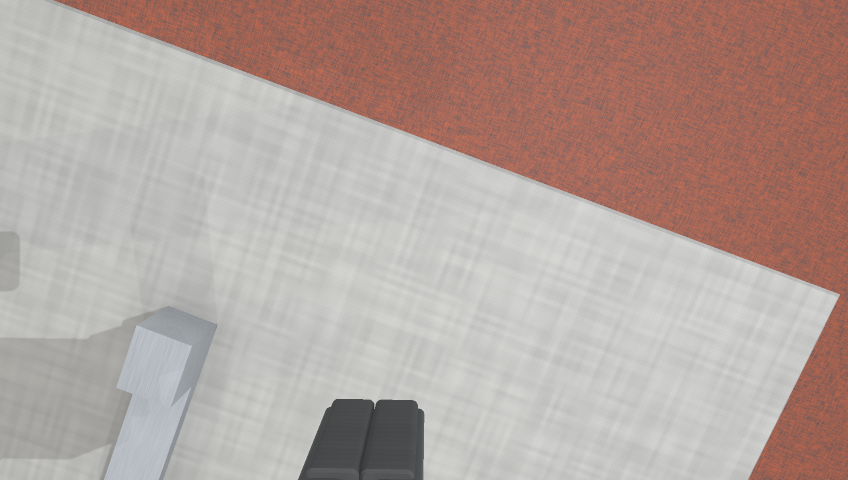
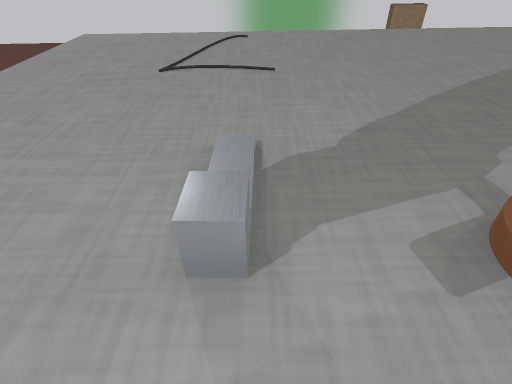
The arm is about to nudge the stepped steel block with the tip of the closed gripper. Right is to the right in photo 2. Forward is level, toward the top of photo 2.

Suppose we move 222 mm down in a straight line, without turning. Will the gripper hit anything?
Yes.
